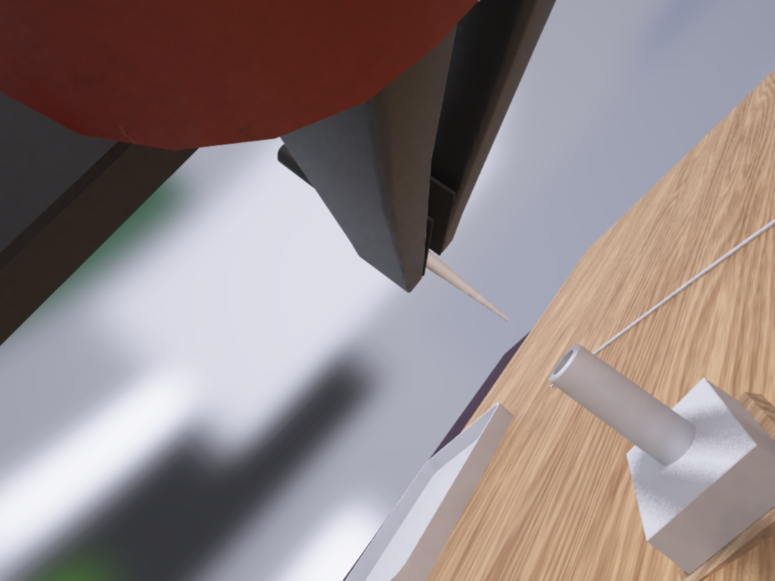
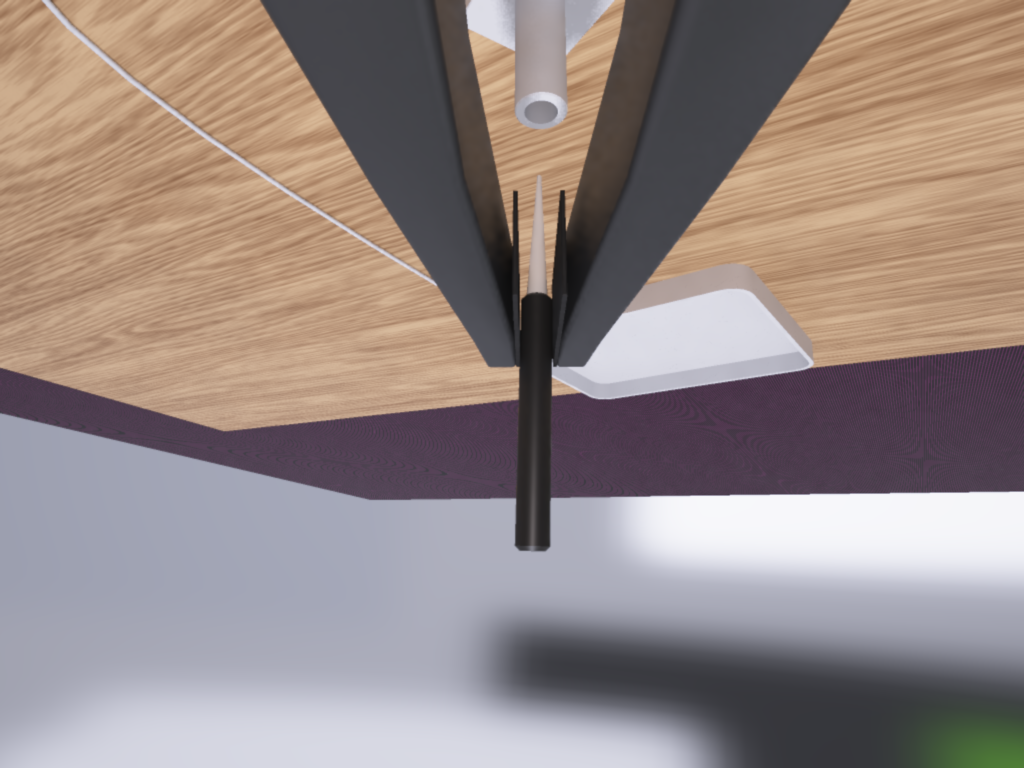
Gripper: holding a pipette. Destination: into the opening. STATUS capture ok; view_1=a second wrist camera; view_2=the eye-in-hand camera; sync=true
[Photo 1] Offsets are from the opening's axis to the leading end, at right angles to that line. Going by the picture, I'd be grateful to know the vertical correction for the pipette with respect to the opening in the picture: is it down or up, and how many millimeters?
Down, 1 mm

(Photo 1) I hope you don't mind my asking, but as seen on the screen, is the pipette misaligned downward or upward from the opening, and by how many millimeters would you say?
Upward, 1 mm

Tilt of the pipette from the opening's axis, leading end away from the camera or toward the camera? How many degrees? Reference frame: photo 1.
Toward, 1°

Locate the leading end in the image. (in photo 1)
[508, 320]

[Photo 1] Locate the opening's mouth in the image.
[563, 362]

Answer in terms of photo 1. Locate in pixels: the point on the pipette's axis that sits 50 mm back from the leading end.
[382, 225]

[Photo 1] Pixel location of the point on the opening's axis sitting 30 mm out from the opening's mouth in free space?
[479, 302]

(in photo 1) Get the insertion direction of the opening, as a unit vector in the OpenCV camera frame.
[0.79, 0.59, -0.19]

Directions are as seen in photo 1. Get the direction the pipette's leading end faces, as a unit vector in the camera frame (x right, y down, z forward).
[0.77, 0.61, -0.20]

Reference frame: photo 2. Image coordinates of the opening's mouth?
[541, 112]

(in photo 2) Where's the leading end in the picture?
[539, 176]

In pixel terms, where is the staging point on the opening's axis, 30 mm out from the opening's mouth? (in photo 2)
[542, 211]

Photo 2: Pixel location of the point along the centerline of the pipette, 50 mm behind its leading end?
[535, 359]

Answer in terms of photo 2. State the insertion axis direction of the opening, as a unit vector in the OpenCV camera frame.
[0.00, -0.96, 0.28]

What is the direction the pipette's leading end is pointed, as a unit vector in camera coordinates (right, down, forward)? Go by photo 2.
[0.03, -0.96, 0.27]

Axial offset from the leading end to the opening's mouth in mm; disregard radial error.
20 mm

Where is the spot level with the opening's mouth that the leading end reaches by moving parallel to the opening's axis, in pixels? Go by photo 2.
[538, 112]

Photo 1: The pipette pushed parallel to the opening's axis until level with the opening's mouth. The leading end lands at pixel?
[564, 360]
